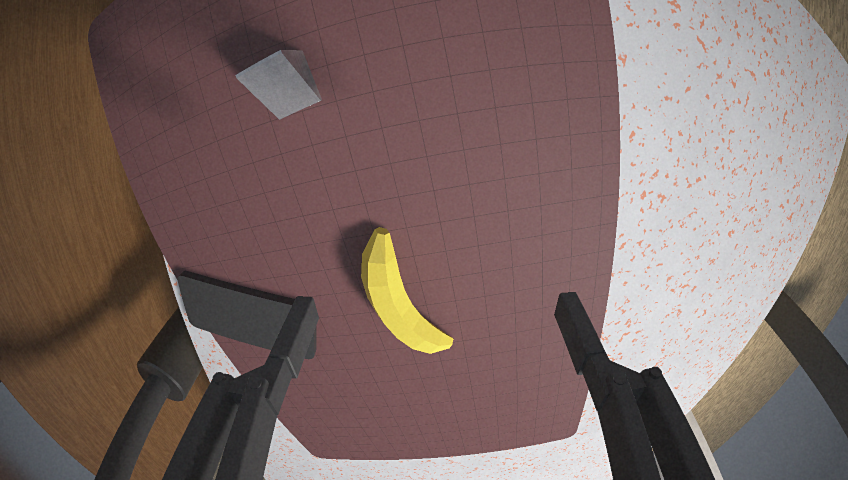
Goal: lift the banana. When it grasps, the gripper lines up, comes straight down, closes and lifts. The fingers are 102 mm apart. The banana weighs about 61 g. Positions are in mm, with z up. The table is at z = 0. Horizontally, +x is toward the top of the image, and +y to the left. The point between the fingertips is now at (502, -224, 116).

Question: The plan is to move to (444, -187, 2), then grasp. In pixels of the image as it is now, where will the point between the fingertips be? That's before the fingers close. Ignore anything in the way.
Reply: (386, 268)

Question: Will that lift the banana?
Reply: Yes

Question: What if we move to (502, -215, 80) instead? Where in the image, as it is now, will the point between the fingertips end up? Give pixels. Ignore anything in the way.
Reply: (417, 260)

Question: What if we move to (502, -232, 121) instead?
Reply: (455, 316)
